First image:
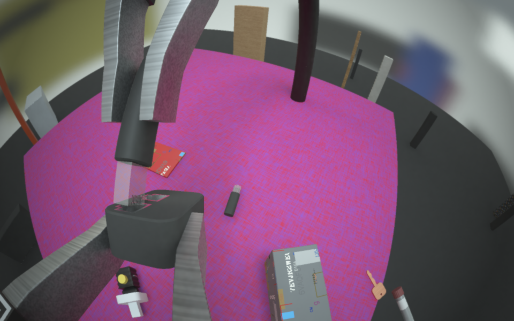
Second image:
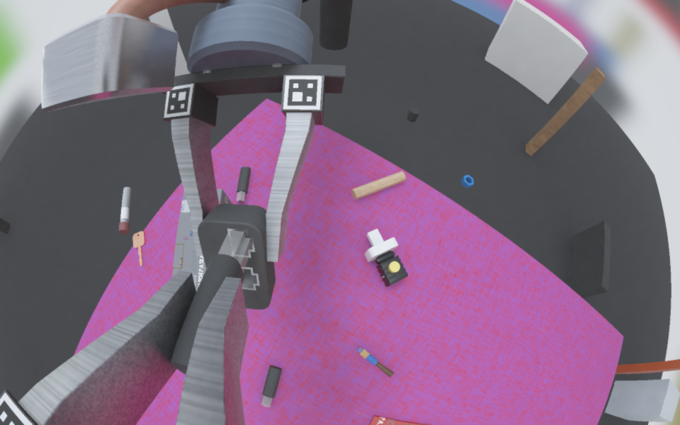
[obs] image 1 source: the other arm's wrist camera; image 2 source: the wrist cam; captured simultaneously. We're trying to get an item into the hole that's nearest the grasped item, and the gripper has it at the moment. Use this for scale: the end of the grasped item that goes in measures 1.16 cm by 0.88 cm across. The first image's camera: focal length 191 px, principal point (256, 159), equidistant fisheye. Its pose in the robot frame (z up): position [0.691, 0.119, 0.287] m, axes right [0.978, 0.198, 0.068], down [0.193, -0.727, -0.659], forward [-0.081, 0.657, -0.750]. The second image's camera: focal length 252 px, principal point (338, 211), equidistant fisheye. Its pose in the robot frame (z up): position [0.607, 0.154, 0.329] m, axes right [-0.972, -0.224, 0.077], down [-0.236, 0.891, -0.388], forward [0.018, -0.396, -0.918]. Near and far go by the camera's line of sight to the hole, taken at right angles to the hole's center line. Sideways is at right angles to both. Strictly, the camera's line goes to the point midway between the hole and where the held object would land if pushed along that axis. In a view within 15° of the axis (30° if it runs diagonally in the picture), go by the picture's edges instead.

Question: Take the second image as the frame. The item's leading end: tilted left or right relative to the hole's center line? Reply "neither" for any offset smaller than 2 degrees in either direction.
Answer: left
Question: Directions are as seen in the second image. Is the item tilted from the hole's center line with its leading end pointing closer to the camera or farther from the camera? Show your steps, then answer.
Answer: If it were straight, the item would be seen about 38° from end-on
It's seen about 48° from end-on
Its back end leans 48 - 38 = 10° farther from the camera, so its leading end points closer to the camera
Final answer: closer
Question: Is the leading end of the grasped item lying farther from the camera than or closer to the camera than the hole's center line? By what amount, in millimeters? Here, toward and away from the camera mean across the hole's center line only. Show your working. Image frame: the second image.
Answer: The second image: leading end at (239, 241), hole at (239, 243)
The first image: leading end at (129, 204), hole at (133, 207)
Let g be the gap along the axis, d the offset away from the second image's camera, and s the offset to the right in the second image
s ≈ -0.5 mm
In the second image it looks -0.8 mm out along the axis: 0.62 g + 0.78 d = -0.8
In the first image it looks 0.9 mm out along the axis: 0.97 g + 0.11 d + 0.24 s = 0.9
Solving: g = 1.3 mm, d = -2.0 mm
Final answer: 2.0 mm closer
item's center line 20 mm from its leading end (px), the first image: (135, 150)
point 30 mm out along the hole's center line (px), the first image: (135, 125)
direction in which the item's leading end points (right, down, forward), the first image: [-0.05, 0.98, -0.19]
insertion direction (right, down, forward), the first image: [-0.05, 1.00, 0.00]
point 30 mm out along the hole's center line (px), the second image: (213, 291)
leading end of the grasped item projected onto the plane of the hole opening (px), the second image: (240, 239)
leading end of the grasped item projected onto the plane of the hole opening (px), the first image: (129, 208)
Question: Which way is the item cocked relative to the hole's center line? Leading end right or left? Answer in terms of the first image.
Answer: left
